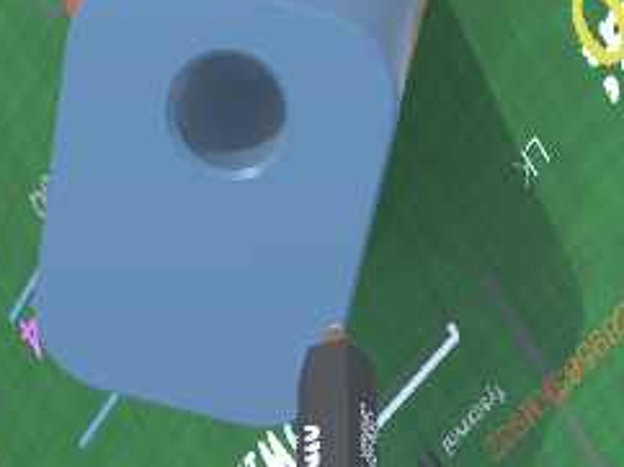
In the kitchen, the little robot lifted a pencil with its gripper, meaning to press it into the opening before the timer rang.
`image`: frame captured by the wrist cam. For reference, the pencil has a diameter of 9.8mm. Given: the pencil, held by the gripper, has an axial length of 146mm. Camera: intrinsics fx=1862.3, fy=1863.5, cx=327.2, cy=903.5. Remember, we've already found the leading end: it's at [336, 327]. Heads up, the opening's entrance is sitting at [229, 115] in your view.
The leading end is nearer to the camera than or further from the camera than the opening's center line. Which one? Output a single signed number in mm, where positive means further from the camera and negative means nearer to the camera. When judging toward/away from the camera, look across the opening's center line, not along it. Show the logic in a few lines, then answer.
Leading end at [336, 327], opening at [229, 115]
Gap along the axis ≈ 32.0 mm
Pushed straight in, it lands at [354, 229]
Its miss has a component of 71.5 px further from the camera
Scale that way ≈ 7.14 px/mm
Offset = 71.5 / 7.14 = 10.0 mm
Answer: 10.0

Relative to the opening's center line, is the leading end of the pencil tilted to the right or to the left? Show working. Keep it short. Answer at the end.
Leading end at [336, 327]
30 mm back along its center line: [336, 431]
If it were straight, that would be at [315, 439]
The difference has a component of 18.4 px to the right
At about 8.57 px/mm, that's 18.4 / 8.57 = 2.1 mm
Its tail end leans asin(2.1 / 30) = 4° that way, so its leading end points to the left
Answer: left

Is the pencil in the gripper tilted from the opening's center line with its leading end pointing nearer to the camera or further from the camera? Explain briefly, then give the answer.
If it were straight, the pencil would be seen about 25° from end-on
It's seen about 23° from end-on
Its tail end leans 25 - 23 = 2° nearer to the camera, so its leading end points further from the camera
Answer: further

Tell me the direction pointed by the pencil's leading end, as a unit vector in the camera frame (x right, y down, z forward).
[0.00, -0.64, 0.77]

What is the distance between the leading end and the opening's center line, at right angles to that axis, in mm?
23.1 mm
